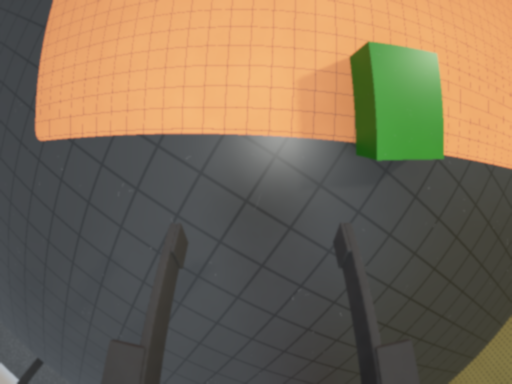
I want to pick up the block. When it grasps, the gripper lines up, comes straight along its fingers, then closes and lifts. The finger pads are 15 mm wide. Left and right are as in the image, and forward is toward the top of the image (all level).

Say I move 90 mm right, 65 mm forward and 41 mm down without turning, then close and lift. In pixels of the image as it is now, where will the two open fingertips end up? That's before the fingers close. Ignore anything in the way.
(355, 101) and (441, 113)

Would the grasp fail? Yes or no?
No
